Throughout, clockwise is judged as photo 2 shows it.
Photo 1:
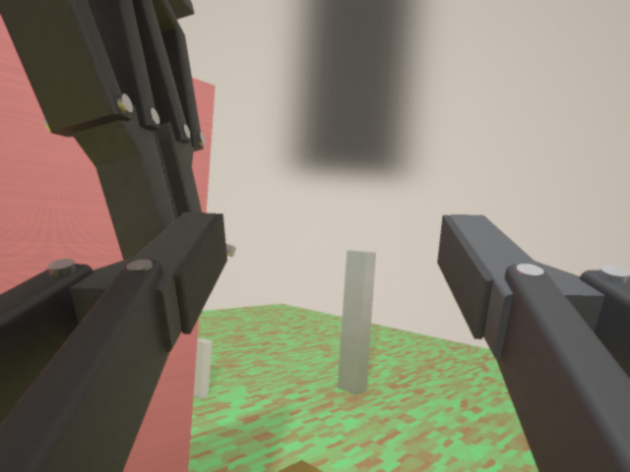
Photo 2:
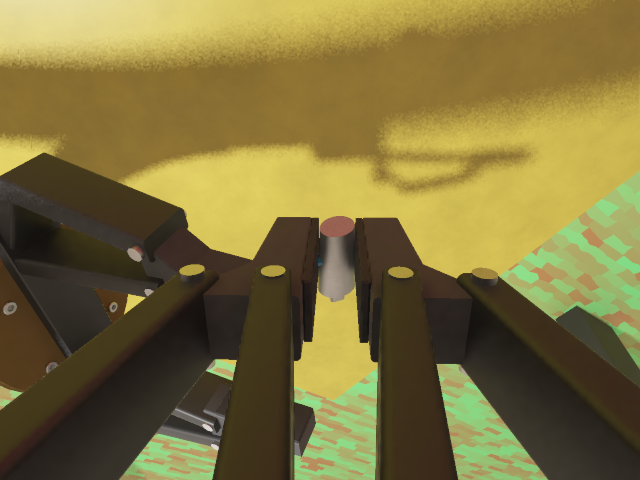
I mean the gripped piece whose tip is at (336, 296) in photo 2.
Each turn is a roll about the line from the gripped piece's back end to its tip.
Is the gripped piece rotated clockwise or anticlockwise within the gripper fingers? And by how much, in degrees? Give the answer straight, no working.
anticlockwise, 17 deg
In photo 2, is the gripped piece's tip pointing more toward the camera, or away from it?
away
